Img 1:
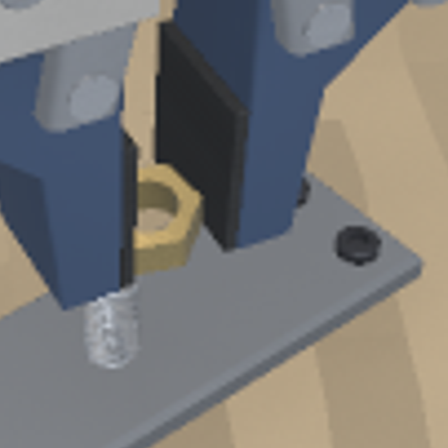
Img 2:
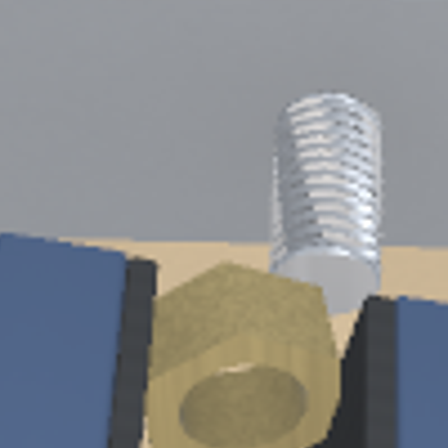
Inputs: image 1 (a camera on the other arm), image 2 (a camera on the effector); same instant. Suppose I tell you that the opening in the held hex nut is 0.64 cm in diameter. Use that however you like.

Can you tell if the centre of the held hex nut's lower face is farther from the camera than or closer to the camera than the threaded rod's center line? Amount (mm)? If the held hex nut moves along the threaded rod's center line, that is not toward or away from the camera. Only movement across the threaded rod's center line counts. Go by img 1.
3.1 mm farther

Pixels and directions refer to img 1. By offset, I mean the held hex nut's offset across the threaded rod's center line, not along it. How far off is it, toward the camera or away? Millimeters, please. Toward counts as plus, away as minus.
-3.1 mm

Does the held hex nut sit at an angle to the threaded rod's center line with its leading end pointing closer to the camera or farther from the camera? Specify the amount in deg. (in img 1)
12 degrees farther
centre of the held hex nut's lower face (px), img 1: (150, 234)
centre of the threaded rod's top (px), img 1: (112, 276)
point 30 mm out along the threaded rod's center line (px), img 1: (117, 45)
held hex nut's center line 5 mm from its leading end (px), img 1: (147, 206)
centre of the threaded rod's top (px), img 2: (324, 284)
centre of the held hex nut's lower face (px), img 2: (228, 331)
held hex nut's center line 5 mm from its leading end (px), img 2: (243, 406)
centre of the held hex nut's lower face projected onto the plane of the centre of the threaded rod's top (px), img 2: (231, 281)
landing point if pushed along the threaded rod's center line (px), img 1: (149, 256)
